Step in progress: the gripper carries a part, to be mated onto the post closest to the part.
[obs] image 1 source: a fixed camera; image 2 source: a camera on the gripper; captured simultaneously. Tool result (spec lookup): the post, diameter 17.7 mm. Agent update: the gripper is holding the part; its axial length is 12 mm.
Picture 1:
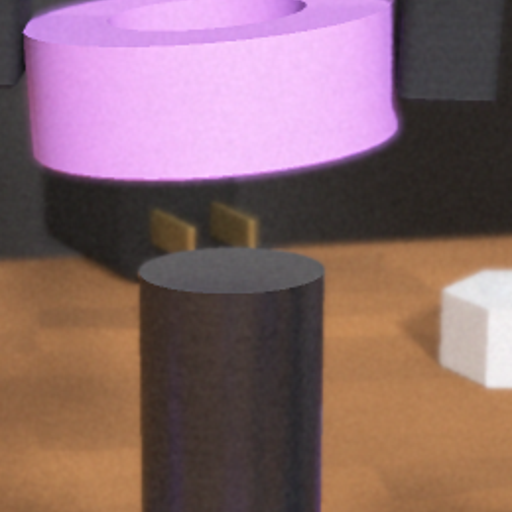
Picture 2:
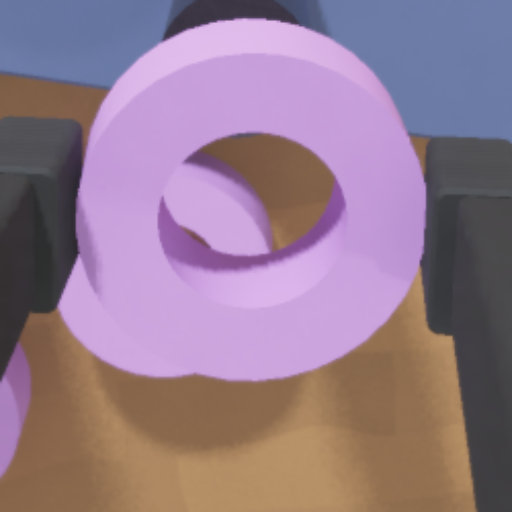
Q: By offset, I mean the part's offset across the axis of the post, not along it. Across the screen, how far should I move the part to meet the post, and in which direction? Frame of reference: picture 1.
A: 1.6 mm to the right
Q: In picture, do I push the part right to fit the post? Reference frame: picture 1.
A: Yes
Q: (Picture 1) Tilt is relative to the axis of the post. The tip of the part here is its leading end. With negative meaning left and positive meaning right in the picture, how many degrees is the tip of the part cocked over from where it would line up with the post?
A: 3°
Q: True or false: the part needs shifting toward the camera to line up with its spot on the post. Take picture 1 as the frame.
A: True
